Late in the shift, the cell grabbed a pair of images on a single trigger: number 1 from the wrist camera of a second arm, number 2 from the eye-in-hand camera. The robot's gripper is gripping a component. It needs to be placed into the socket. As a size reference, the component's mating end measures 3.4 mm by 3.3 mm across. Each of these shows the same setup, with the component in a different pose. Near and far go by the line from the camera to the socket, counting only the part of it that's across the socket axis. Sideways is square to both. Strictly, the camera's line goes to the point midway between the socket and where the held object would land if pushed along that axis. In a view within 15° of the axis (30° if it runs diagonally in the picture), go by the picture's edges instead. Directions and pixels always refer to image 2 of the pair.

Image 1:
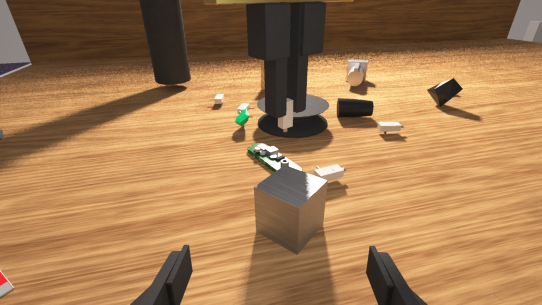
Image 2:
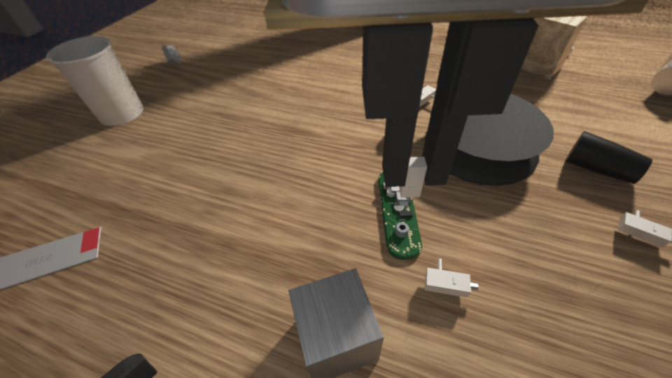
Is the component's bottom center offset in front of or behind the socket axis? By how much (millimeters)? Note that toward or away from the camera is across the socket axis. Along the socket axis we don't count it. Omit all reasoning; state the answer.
0 mm

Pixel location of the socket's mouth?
(402,227)

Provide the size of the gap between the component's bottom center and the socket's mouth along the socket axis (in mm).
29

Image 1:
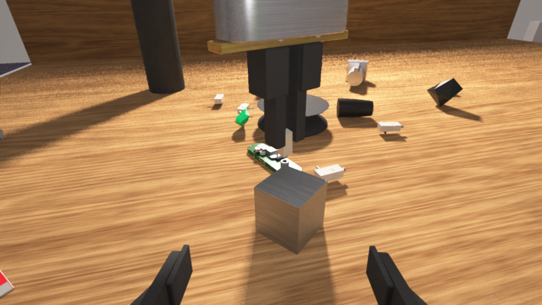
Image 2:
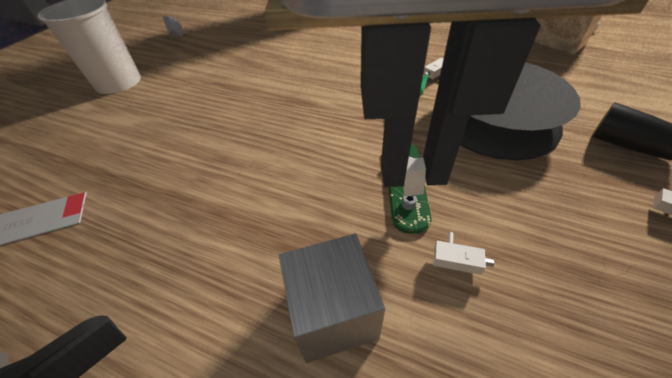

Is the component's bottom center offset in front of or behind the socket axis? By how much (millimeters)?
1 mm behind

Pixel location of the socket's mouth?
(410,198)

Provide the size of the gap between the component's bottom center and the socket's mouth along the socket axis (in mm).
3

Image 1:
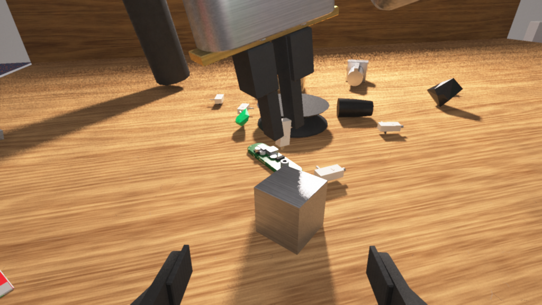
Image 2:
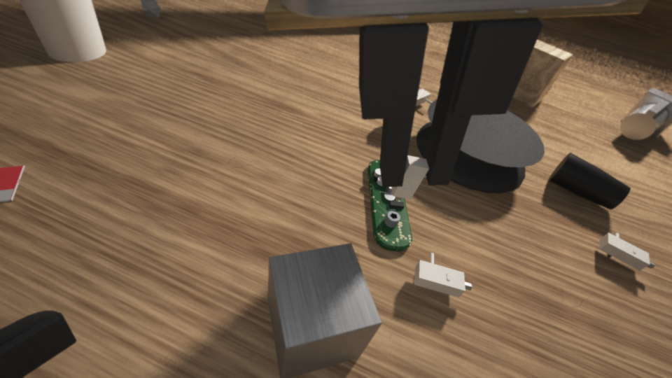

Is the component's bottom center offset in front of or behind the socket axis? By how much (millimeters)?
3 mm behind

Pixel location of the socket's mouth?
(393,216)

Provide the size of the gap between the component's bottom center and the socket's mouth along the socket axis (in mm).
11

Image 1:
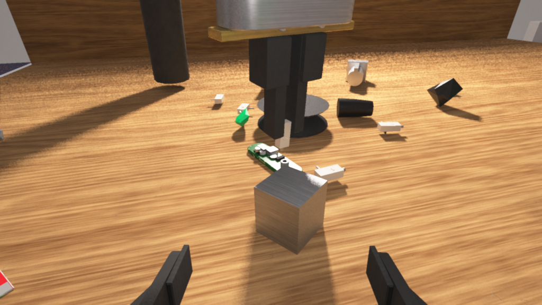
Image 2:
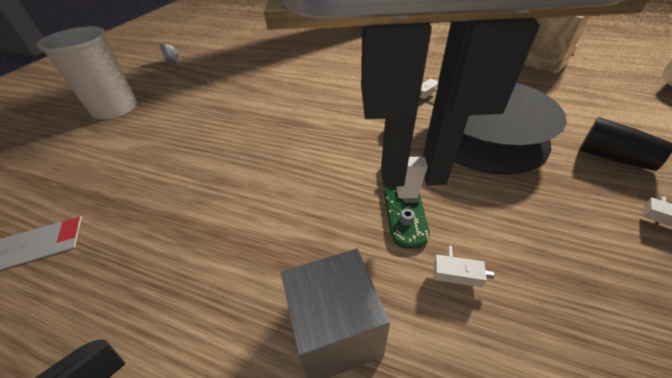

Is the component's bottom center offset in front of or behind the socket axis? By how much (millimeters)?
1 mm behind

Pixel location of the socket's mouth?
(407,213)

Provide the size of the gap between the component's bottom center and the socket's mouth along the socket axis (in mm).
11
